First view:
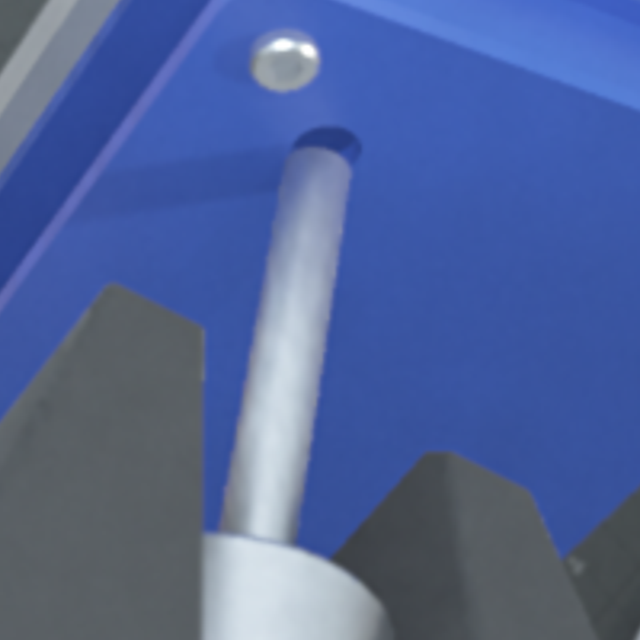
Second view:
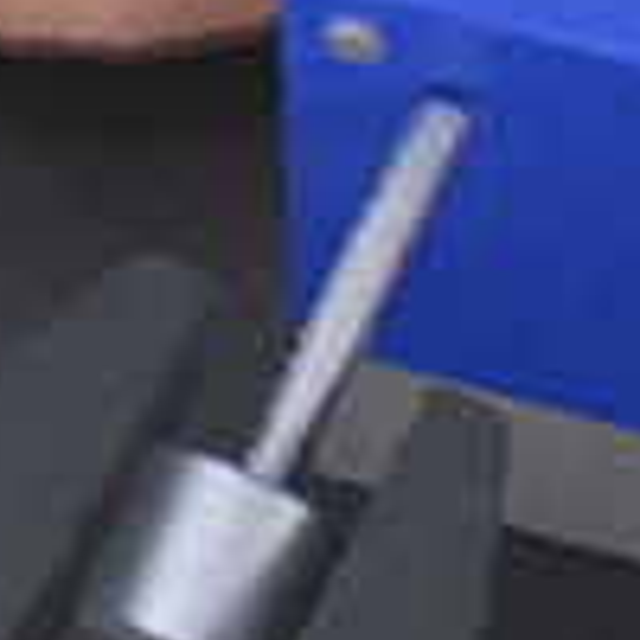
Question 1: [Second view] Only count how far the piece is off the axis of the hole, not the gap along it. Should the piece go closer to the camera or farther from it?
Closer

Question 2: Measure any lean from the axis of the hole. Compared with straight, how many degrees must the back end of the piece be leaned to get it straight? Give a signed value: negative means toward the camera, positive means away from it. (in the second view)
-9°

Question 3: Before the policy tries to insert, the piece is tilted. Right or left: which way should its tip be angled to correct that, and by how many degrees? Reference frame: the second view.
Left, 9 degrees
